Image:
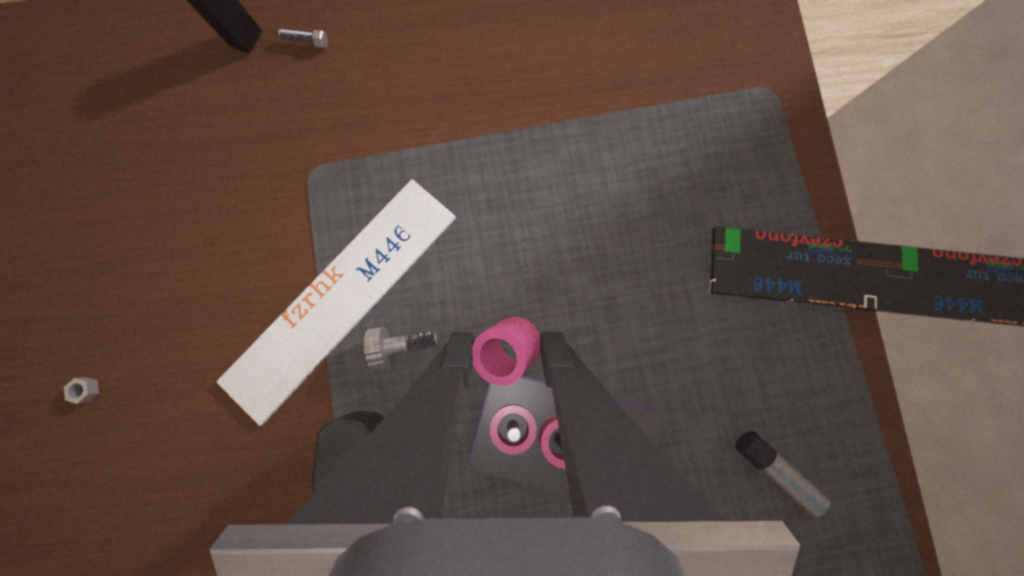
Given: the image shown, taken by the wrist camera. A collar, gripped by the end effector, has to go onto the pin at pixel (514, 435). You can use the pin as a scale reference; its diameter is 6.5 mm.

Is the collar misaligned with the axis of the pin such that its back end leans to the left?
Yes
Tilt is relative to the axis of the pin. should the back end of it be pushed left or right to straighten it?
right
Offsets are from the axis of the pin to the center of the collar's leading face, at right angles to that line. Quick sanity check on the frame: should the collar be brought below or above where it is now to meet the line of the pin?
Below
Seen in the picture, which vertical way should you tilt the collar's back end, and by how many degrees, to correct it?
Up, 22°
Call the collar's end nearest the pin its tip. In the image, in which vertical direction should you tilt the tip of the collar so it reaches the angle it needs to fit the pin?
Down
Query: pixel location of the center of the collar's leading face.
(516, 342)
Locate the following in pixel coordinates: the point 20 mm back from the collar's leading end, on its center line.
(499, 356)
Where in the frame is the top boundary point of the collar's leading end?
(513, 317)
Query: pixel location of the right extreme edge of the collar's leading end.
(541, 345)
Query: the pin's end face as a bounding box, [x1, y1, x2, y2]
[508, 429, 519, 441]
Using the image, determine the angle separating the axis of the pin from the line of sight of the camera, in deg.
6 degrees
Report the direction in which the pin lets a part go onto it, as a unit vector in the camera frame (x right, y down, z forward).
[-0.01, 0.23, 0.97]
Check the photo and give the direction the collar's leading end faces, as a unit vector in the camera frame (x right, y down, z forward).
[0.36, -0.16, 0.92]
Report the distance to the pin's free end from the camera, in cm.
19.6 cm
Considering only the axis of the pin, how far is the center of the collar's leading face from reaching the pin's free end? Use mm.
Unclear when looking along the axis: probably 0 to 15 mm. A side view would help.
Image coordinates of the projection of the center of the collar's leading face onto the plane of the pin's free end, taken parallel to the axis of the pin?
(516, 344)
